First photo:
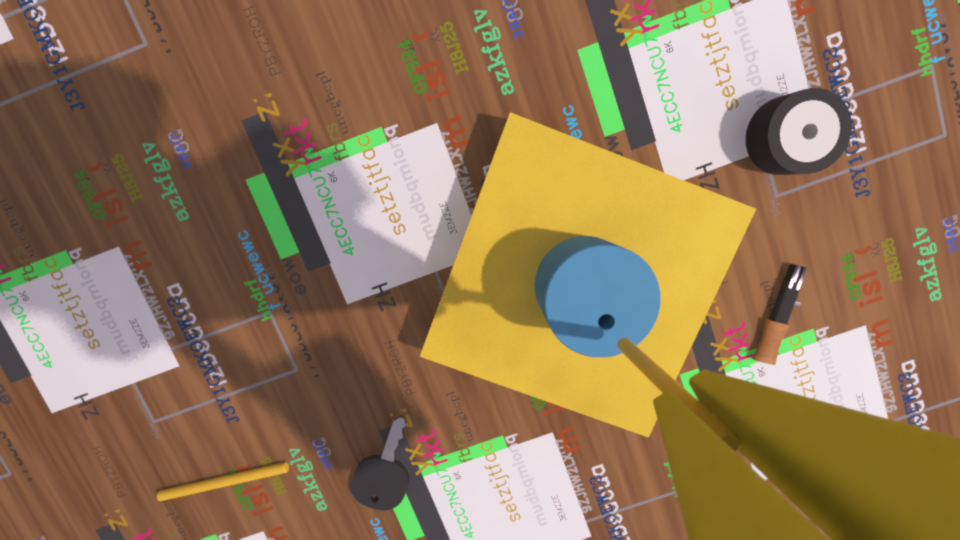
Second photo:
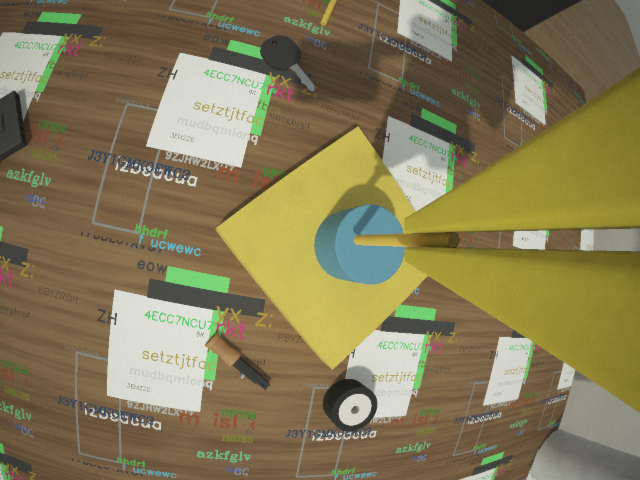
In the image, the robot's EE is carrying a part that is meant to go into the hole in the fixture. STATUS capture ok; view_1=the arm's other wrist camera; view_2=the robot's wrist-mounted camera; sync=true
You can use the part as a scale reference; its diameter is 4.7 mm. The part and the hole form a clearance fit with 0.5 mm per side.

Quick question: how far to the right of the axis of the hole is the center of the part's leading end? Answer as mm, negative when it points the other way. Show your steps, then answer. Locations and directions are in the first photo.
Tip at (623, 344), hole at (606, 322)
Gap along the axis ≈ 9.1 mm
Pushed straight in, it lands at (616, 335)
Its miss has a component of 10.4 px right
Scale that way ≈ 2.87 px/mm
Offset = 10.4 / 2.87 = 3.6 mm
Answer: 3.6

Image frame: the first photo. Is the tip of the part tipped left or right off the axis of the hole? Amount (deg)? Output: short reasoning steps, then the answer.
Tip at (623, 344)
50 mm back along its center line: (696, 413)
If it were straight, that would be at (690, 416)
The difference has a component of 5.7 px right
At about 4.42 px/mm, that's 5.7 / 4.42 = 1.3 mm
Its rear end leans asin(1.3 / 50) = 1° that way, so its tip points left
Answer: 1° left

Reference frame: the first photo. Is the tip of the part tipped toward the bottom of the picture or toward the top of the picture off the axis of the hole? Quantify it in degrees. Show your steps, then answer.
Tip at (623, 344)
50 mm back along its center line: (696, 413)
If it were straight, that would be at (690, 416)
The difference has a component of 3.4 px toward the top of the picture
At about 4.14 px/mm, that's 3.4 / 4.14 = 0.8 mm
Its rear end leans asin(0.8 / 50) = 1° that way, so its tip points toward the bottom of the picture
Answer: 1° down

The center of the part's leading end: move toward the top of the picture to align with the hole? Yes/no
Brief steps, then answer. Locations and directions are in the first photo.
Tip at (623, 344), hole at (606, 322)
Gap along the axis ≈ 9.1 mm
Pushed straight in, it lands at (616, 335)
Its miss has a component of 13.7 px toward the bottom of the picture
Scale that way ≈ 2.77 px/mm
Offset = 13.7 / 2.77 = 4.9 mm
Answer: yes

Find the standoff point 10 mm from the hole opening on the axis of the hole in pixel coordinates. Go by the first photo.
(614, 330)

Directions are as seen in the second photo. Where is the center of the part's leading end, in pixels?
(358, 240)

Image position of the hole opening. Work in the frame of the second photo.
(360, 239)

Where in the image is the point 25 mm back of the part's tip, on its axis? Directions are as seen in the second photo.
(386, 240)

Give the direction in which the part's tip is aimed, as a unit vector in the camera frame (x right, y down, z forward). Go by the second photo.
[-0.35, 0.00, 0.94]

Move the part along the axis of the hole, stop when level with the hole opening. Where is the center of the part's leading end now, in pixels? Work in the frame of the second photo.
(349, 240)
